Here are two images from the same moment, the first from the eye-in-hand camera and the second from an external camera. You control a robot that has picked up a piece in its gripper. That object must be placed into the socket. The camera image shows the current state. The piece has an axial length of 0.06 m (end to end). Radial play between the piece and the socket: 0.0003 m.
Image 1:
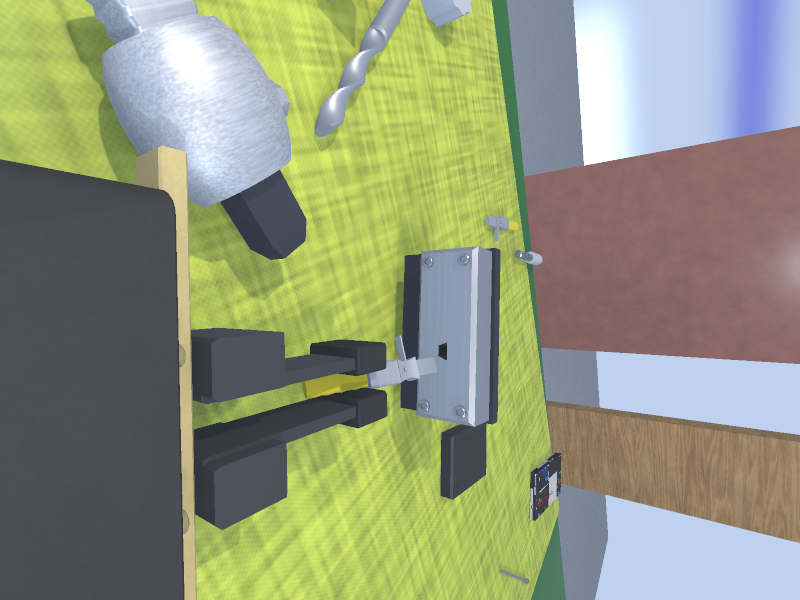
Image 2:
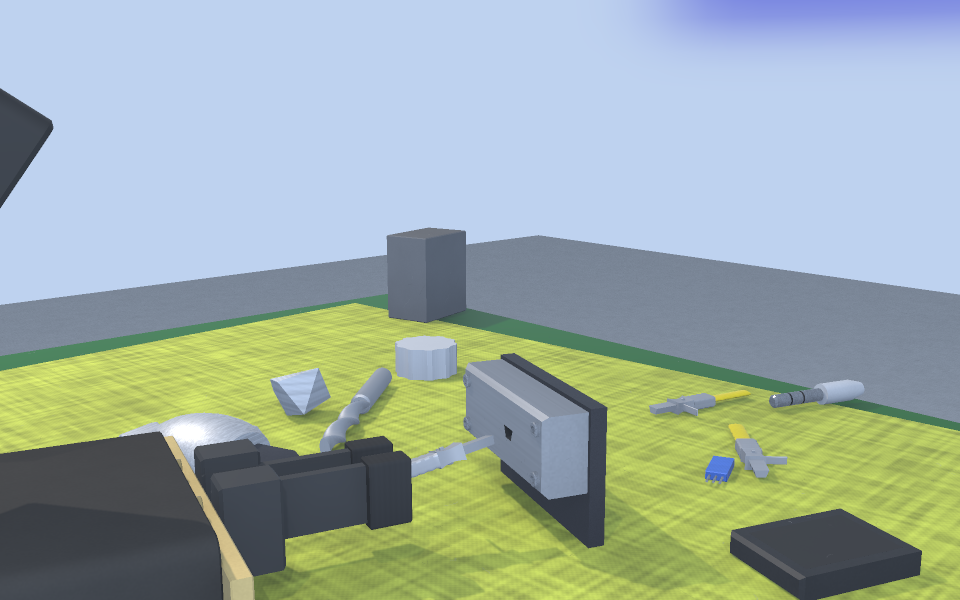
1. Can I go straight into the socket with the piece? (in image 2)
No. Tilt the piece's tail end 11° toward the top of the picture, pivoting on its tip. Twist it 17° clockwise, as seen from its tail end. Shift the piece 1.3 mm toward the top of the picture and 5.3 mm further from the camera. Then guide it straight in.
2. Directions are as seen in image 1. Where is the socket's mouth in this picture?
(442, 351)
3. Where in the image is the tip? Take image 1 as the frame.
(433, 365)
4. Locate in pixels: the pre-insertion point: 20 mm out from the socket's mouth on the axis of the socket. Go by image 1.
(417, 353)
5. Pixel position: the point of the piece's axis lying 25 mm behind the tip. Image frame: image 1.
(387, 373)
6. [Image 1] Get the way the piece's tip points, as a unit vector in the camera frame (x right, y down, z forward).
[0.73, -0.01, 0.69]
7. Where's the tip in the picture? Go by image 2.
(491, 439)
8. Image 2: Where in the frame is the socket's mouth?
(508, 433)
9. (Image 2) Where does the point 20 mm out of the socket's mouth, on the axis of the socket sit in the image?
(455, 440)
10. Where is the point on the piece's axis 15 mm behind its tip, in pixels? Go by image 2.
(452, 453)
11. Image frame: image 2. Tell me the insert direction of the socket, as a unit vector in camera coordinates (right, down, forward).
[0.93, -0.08, 0.36]
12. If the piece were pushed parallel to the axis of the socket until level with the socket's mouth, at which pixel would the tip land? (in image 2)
(514, 436)
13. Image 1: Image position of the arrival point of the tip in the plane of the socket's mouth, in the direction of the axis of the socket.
(443, 363)
